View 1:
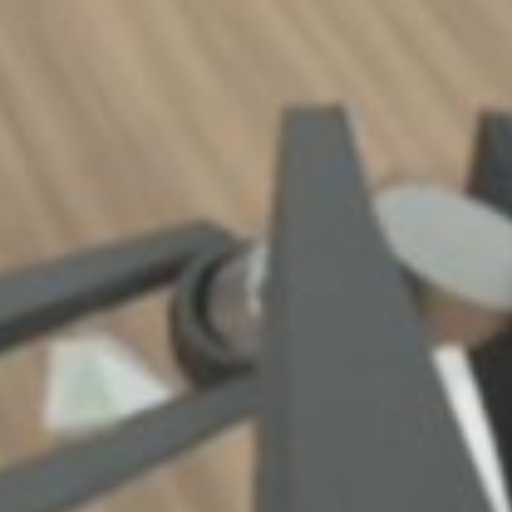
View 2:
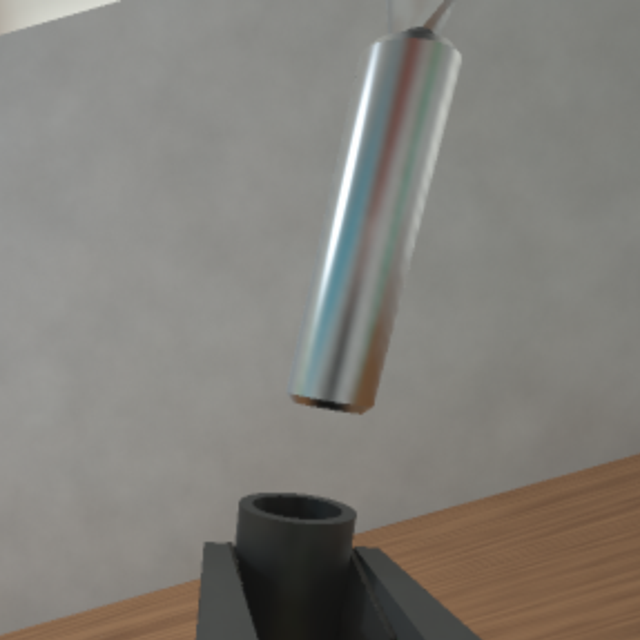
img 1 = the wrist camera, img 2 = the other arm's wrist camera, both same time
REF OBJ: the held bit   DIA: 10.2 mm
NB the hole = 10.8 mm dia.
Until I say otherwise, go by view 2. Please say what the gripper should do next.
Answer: Tilt the held bit's back end 6 degrees left and 4 degrees toward the camera, pivoting on its leading end. Shift the held bit 2.0 mm left and 1.1 mm toward the camera. Then slide it straight in.
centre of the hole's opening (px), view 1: x=240, y=300
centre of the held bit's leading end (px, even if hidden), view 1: x=256, y=303
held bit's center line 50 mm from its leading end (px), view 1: x=343, y=280
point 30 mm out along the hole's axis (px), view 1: x=249, y=258
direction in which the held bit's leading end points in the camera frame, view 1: [0.03, 0.17, 0.99]
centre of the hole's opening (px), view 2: x=296, y=506
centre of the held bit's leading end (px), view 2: x=327, y=407
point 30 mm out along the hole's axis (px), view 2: x=329, y=245
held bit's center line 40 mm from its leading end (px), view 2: x=418, y=21
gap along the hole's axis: 12.2 mm
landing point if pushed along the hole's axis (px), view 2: x=313, y=506
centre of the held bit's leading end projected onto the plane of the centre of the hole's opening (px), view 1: x=252, y=317
